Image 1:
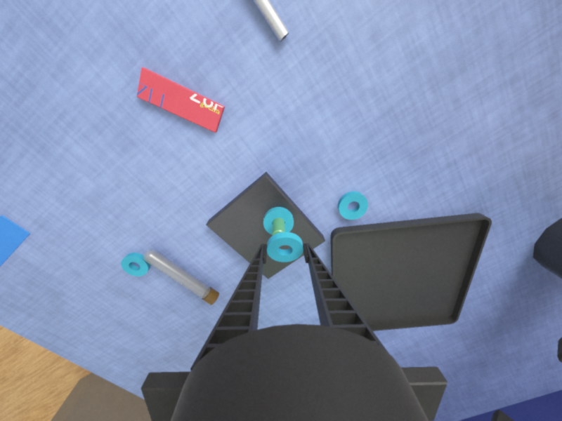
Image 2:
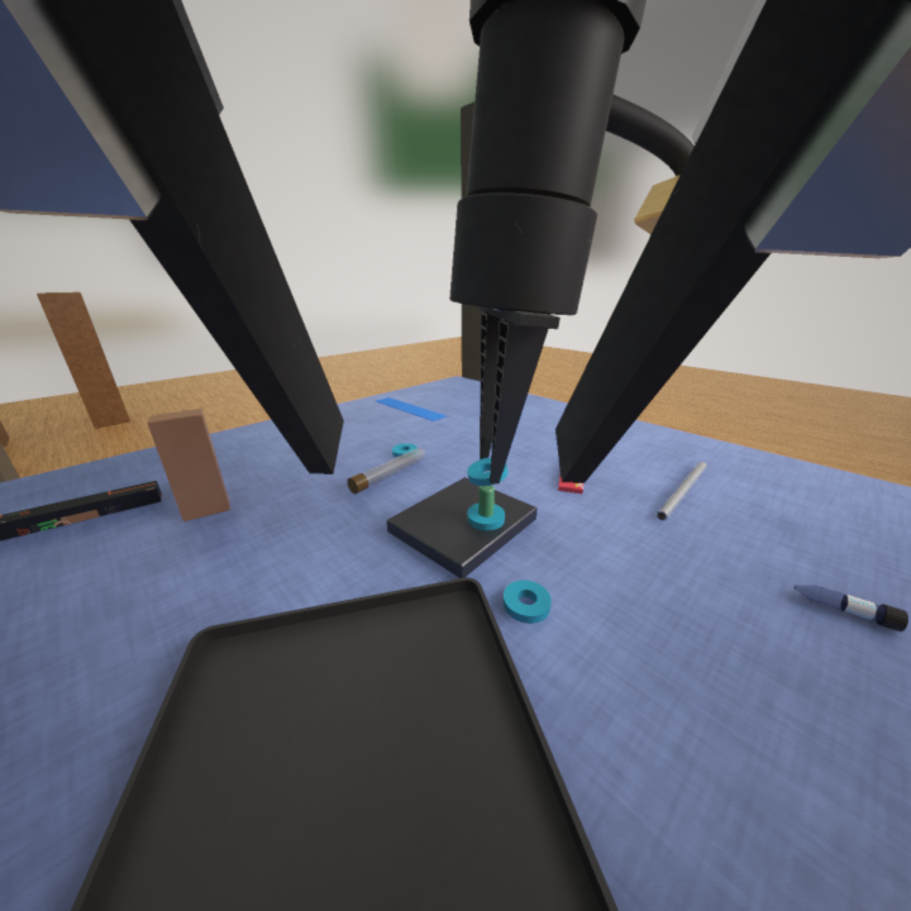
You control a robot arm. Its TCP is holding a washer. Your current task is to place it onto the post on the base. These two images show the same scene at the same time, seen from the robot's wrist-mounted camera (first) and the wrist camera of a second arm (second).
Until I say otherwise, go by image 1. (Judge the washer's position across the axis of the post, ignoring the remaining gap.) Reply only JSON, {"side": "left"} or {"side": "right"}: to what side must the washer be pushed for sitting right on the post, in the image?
{"side": "left"}
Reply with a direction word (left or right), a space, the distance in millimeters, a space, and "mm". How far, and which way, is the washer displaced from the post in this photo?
right 4.8 mm
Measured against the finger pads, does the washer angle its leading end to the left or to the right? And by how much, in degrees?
Unclear from this view: somewhere between 13 deg left and 18 deg right. I'd look again from closer, or from another side.
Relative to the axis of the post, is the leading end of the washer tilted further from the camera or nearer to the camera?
nearer
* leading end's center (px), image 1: [284, 244]
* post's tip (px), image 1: [278, 236]
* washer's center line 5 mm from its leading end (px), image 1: [285, 249]
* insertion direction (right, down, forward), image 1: [-0.02, -0.44, 0.90]
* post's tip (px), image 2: [486, 487]
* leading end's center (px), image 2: [488, 475]
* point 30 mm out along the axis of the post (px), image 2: [487, 450]
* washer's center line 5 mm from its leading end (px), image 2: [487, 469]
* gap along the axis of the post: 12.6 mm
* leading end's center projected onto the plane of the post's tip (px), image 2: [488, 490]
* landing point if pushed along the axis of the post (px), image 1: [284, 236]
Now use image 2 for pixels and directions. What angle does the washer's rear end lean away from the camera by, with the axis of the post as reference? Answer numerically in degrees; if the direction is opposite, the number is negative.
-3
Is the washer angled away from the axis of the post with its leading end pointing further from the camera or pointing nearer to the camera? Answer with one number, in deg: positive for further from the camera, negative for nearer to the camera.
3
